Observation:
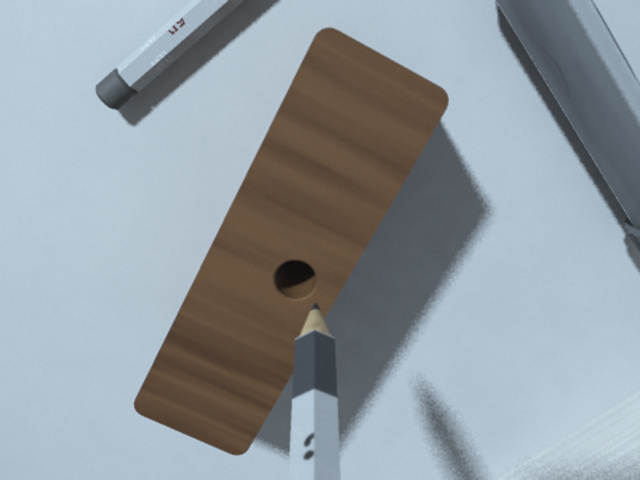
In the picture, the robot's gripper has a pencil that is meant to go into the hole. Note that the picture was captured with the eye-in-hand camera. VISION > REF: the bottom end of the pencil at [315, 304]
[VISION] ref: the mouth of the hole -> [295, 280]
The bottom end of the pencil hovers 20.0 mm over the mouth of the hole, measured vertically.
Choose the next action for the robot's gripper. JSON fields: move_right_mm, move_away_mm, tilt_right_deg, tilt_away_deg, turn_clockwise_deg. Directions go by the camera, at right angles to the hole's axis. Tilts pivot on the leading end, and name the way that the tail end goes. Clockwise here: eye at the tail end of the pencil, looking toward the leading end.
{"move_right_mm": -5.2, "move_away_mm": 2.8, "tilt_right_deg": -1, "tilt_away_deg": -12, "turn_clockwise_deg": 0}
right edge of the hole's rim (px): [316, 281]
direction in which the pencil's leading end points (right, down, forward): [0.01, -0.51, 0.86]
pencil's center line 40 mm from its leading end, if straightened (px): [313, 406]
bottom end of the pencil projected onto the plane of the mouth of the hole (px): [316, 271]
